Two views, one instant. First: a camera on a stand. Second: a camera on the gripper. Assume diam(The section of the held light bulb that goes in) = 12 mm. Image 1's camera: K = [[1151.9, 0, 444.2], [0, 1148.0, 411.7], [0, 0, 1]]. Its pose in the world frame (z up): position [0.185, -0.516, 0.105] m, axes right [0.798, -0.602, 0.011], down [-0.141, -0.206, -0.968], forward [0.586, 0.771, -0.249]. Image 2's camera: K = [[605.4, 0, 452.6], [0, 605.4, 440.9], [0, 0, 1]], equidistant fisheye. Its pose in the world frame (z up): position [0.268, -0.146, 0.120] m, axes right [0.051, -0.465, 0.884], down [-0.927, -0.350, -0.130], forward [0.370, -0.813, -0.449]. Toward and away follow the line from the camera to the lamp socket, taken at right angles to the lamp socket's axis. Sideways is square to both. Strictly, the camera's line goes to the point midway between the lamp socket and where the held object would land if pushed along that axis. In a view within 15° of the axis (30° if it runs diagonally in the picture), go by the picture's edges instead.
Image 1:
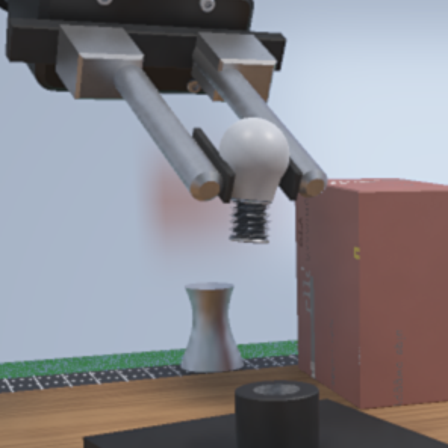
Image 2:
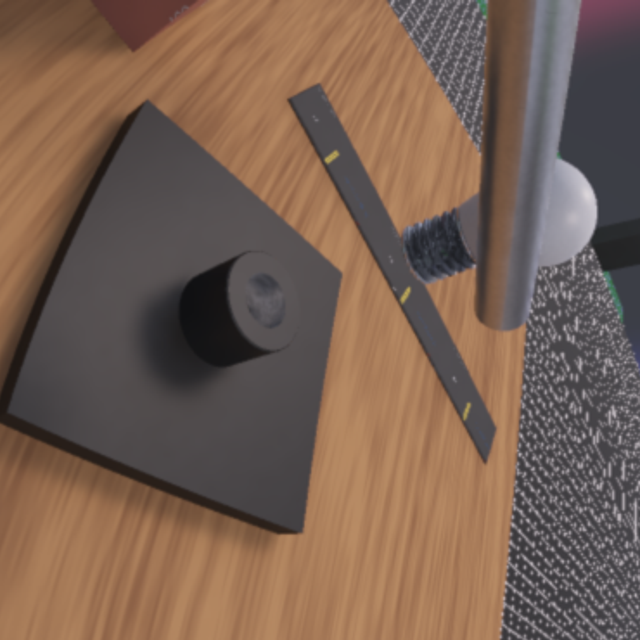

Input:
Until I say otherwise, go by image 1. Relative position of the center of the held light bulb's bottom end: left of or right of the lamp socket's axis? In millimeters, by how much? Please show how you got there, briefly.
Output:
Leading end at (249, 241), lamp socket at (276, 389)
Gap along the axis ≈ 43.4 mm
Pushed straight in, it lands at (253, 389)
Its miss has a component of 23.1 px left
Scale that way ≈ 3.44 px/mm
Offset = 23.1 / 3.44 = 6.7 mm
Answer: 6.7 mm left
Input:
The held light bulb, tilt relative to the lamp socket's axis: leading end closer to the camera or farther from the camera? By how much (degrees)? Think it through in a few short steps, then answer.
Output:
If it were straight, the held light bulb would be seen about 84° from end-on
It's seen about 86° from end-on
Its rear end leans 86 - 84 = 2° farther from the camera, so its leading end points closer to the camera
Answer: 2° closer
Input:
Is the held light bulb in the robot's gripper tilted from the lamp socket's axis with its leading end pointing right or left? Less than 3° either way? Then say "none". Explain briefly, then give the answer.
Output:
Leading end at (249, 241)
30 mm back along its center line: (255, 134)
If it were straight, that would be at (245, 133)
The difference has a component of 9.6 px right
At about 3.63 px/mm, that's 9.6 / 3.63 = 2.6 mm
Its rear end leans asin(2.6 / 30) = 5° that way, so its leading end points left
Answer: left
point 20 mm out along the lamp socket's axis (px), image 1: (275, 322)
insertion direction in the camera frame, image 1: [-0.01, 0.97, 0.25]
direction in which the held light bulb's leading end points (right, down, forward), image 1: [-0.09, 0.98, 0.19]
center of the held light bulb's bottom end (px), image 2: (416, 256)
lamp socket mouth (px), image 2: (266, 300)
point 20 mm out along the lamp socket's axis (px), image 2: (333, 275)
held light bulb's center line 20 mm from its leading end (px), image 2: (515, 219)
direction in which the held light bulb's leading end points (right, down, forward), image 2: [-0.89, 0.22, 0.41]
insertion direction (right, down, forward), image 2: [-0.88, 0.13, 0.45]
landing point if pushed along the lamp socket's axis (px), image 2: (250, 313)
